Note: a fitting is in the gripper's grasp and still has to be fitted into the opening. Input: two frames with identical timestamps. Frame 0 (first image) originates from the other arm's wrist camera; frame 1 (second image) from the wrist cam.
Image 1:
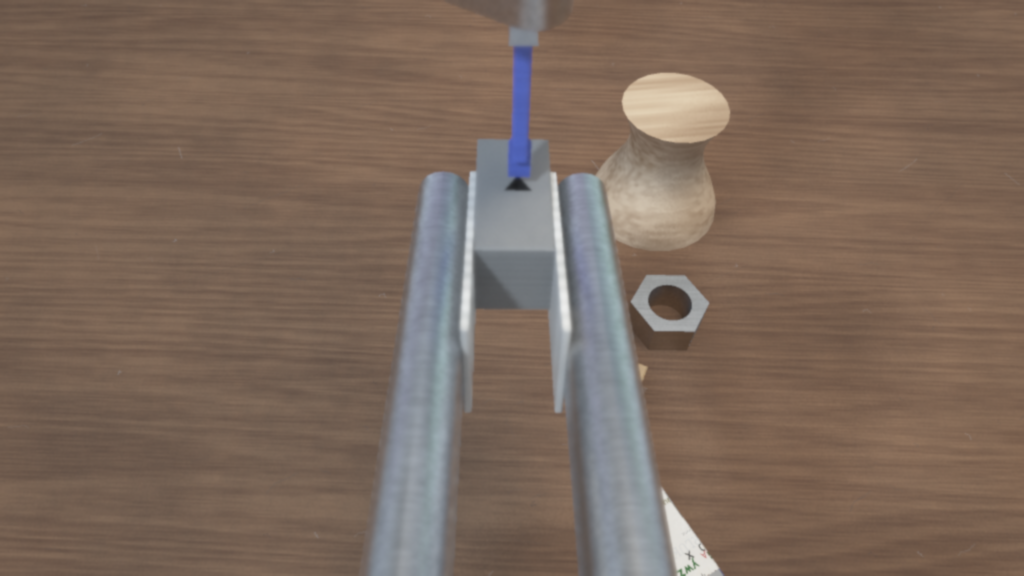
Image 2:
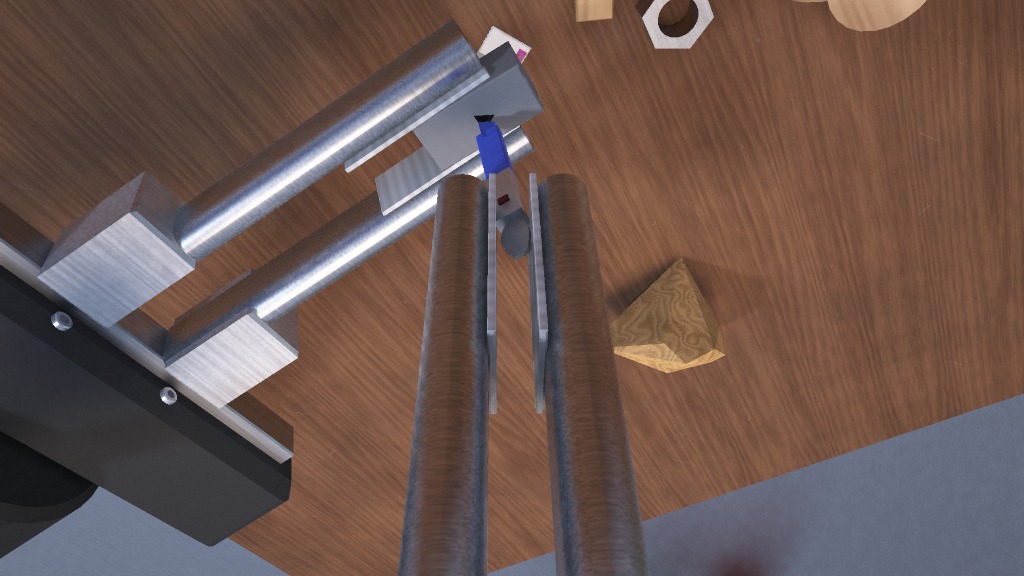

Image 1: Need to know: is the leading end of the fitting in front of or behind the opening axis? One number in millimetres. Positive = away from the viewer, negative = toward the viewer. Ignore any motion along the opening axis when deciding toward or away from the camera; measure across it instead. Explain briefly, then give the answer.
Image 1: leading end at (518, 173), opening at (517, 185)
Image 2: leading end at (486, 125), opening at (484, 120)
Let g be the gap along the axis, d the offset away from image 1's camera, and s the offset to the right in image 1
s ≈ 0.1 mm
In image 1 it looks 2.1 mm out along the axis: 0.75 g + 0.66 d = 2.1
In image 2 it looks 0.2 mm across the axis (right is positive): 0.97 d + 0.26 s = 0.2
Solving: g = 2.6 mm, d = 0.2 mm
Answer: 0.2

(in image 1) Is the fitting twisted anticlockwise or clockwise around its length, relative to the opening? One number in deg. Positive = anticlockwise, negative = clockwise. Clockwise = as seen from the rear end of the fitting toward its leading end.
0

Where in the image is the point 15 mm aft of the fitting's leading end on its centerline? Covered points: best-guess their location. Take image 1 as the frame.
(521, 101)

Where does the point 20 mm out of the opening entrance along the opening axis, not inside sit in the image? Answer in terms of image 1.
(520, 89)

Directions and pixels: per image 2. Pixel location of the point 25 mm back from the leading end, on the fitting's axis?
(500, 177)

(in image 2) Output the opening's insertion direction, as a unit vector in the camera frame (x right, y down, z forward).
[-0.15, -0.62, 0.77]

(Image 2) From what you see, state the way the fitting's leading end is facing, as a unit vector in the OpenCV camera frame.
[-0.15, -0.62, 0.77]

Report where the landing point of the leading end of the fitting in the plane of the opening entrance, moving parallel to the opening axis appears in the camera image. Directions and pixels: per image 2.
(484, 120)

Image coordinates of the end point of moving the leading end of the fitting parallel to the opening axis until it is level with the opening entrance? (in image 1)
(518, 184)
